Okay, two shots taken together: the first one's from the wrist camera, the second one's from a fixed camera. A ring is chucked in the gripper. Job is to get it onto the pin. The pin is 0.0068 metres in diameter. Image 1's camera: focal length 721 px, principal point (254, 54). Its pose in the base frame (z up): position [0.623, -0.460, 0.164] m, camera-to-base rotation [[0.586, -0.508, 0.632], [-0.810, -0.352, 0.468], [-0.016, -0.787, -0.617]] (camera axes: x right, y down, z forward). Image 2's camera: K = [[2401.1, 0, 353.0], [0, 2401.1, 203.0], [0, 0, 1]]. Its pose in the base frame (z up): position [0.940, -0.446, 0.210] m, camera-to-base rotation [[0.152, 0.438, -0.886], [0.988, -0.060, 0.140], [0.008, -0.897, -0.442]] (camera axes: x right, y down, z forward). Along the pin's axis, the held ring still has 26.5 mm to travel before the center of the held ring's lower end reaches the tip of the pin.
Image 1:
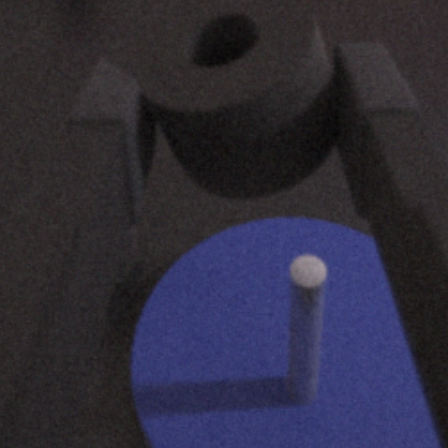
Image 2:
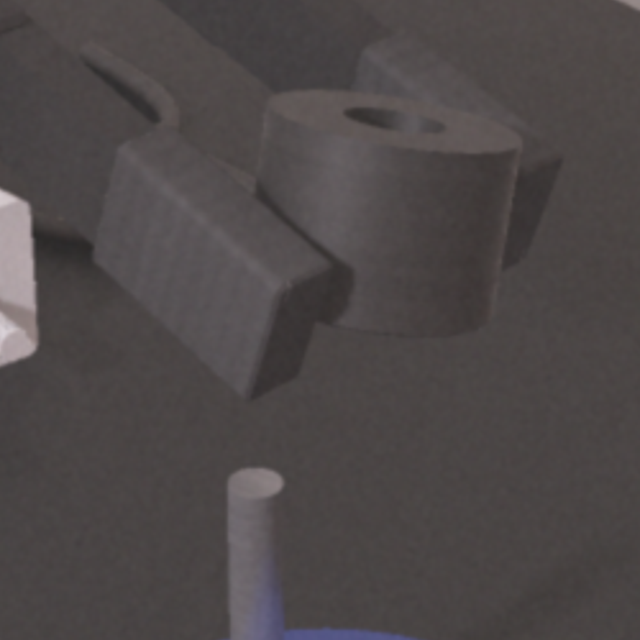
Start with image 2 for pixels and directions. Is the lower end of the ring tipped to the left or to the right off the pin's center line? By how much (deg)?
8 deg left

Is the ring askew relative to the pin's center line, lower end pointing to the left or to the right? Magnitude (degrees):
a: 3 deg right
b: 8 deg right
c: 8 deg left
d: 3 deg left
c

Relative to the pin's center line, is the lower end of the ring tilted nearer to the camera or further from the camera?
Nearer

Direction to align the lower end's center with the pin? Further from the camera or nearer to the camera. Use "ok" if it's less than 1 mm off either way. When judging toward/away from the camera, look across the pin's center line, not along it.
Further

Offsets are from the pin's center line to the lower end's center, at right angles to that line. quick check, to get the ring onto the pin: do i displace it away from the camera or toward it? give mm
away from the camera, 1 mm

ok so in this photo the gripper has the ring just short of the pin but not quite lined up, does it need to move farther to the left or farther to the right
farther to the left

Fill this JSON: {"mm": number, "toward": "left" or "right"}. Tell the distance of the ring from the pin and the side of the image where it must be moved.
{"mm": 13, "toward": "left"}
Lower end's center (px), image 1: (258, 130)
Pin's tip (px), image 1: (308, 270)
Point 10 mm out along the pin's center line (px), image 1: (309, 236)
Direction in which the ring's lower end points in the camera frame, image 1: [0.27, 0.72, 0.64]
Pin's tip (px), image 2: (255, 483)
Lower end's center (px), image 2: (366, 297)
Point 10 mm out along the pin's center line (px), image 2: (254, 413)
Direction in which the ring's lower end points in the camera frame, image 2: [-0.15, 0.96, 0.23]
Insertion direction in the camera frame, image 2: [-0.01, 0.90, 0.44]
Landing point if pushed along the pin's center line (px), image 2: (364, 488)
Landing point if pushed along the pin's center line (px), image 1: (260, 227)
